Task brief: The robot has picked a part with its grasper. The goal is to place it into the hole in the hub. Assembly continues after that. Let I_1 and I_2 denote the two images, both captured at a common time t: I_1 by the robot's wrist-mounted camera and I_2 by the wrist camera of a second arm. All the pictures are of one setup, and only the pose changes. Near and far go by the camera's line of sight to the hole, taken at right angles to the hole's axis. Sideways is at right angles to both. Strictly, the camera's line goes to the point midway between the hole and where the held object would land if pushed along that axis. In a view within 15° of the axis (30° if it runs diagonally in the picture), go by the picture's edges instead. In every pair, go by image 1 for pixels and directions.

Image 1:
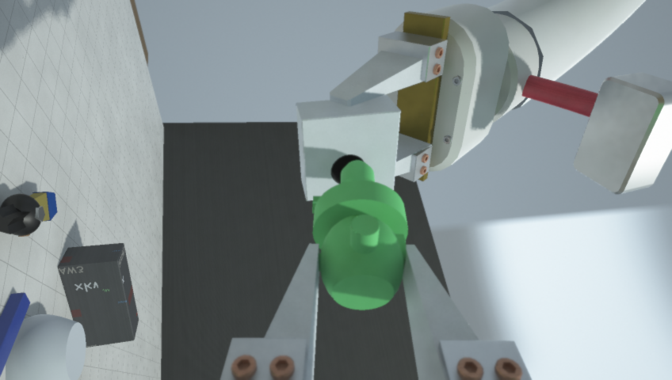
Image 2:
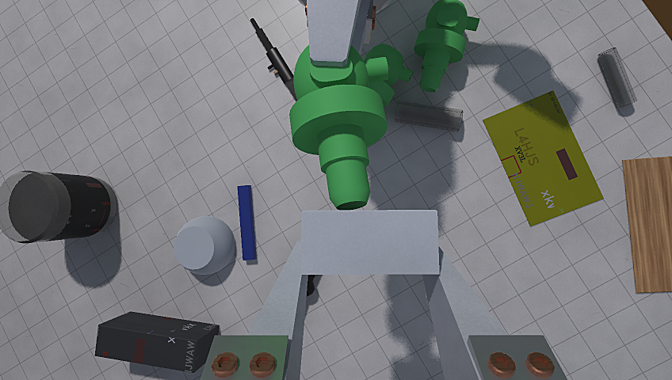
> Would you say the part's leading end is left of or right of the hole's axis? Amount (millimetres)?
right, 3.6 mm
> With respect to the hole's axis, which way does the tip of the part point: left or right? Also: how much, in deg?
right, 14°
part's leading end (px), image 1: (357, 169)
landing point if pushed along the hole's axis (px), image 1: (355, 167)
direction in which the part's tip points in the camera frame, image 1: [0.01, -0.67, 0.74]

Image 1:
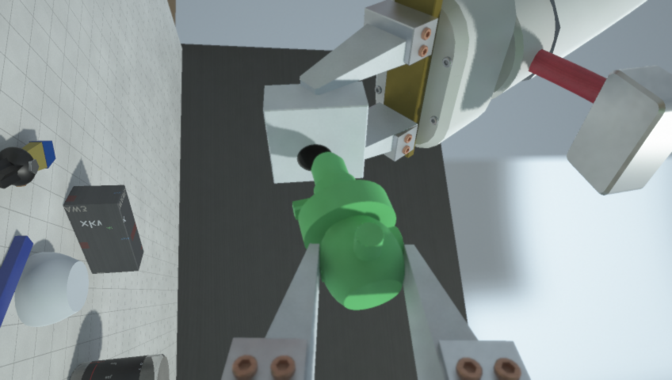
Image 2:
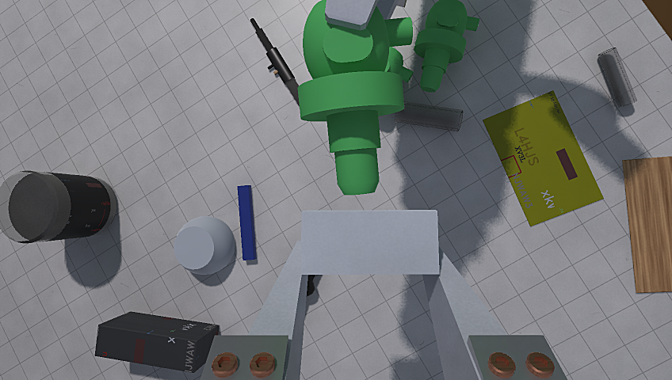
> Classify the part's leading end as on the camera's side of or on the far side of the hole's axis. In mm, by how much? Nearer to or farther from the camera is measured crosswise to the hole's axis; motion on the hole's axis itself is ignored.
camera's side, 3.6 mm
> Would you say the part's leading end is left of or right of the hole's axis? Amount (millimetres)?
right, 4.5 mm
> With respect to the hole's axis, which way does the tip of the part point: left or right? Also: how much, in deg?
left, 10°
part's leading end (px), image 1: (325, 161)
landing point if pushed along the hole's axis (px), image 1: (324, 151)
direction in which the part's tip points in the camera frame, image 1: [-0.26, -0.75, 0.61]

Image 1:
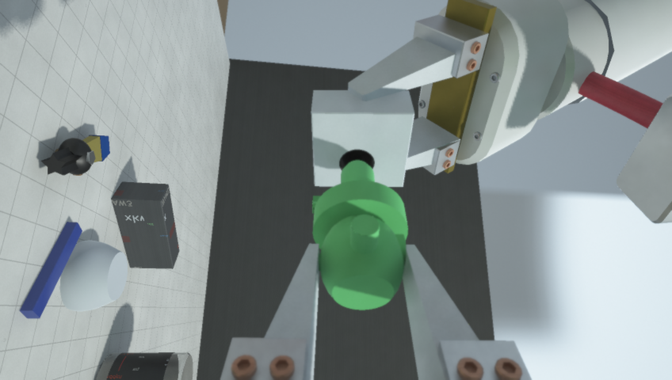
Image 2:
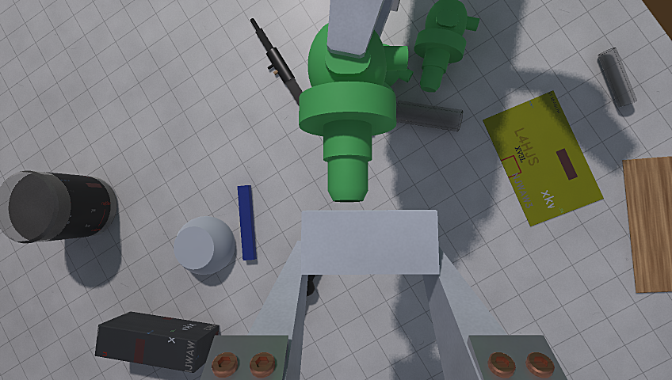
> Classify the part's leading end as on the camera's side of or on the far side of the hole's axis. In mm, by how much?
0.0 mm
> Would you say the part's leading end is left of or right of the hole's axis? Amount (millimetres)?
0.0 mm
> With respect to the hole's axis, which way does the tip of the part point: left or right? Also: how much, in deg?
0°
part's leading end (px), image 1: (357, 169)
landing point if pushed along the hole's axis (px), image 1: (356, 163)
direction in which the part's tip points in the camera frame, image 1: [0.01, -0.67, 0.74]

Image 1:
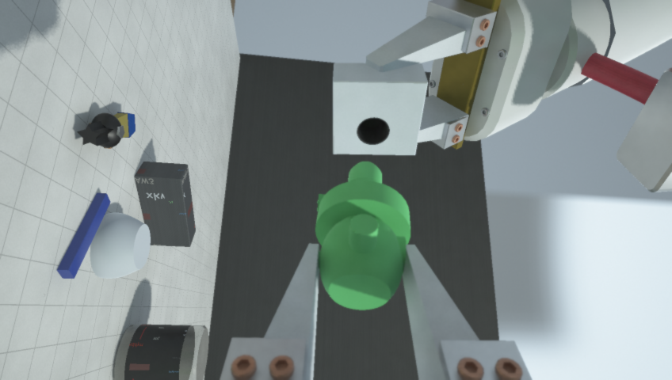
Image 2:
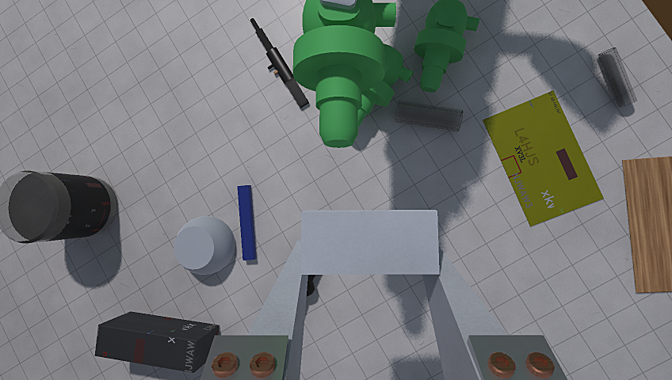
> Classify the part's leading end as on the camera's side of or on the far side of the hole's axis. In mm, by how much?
far side, 2.7 mm
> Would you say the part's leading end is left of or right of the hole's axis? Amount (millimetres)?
left, 4.6 mm
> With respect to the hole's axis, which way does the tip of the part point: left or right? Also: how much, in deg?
right, 4°
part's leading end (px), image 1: (365, 170)
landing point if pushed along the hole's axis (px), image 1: (363, 137)
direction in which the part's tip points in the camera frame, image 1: [0.09, -0.66, 0.74]

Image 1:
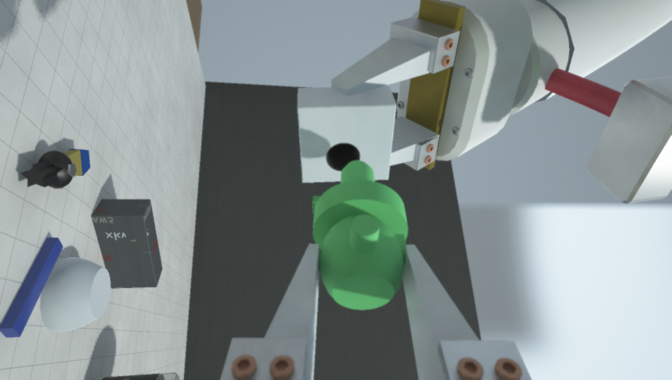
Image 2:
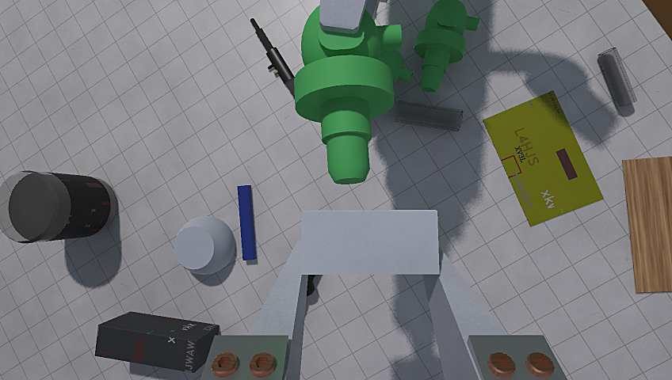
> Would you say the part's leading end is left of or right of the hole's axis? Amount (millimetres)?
right, 5.4 mm
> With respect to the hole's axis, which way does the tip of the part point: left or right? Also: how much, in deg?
right, 5°
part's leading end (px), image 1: (357, 169)
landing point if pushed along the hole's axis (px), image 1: (354, 156)
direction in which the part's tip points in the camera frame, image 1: [0.01, -0.67, 0.74]
